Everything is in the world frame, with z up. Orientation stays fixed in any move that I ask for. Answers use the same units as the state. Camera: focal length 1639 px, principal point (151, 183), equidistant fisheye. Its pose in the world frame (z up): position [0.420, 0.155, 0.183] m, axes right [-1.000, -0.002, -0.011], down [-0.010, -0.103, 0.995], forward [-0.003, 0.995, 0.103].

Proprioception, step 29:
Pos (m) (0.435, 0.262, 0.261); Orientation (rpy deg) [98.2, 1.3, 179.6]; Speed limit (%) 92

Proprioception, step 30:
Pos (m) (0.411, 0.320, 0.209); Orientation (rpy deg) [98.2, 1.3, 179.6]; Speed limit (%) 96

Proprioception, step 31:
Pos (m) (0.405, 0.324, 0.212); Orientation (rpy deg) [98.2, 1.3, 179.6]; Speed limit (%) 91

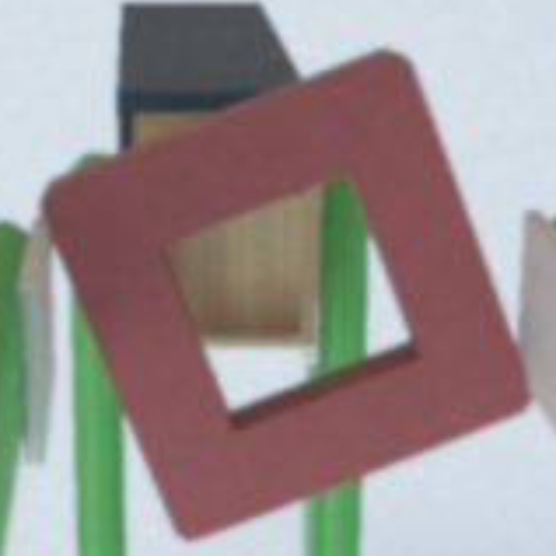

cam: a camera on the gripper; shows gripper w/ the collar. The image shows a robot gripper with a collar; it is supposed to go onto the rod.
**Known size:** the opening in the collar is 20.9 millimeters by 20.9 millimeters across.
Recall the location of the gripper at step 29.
(0.435, 0.262, 0.261)
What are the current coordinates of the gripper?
(0.405, 0.324, 0.212)
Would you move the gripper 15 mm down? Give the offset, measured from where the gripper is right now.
(0.000, 0.000, -0.015)
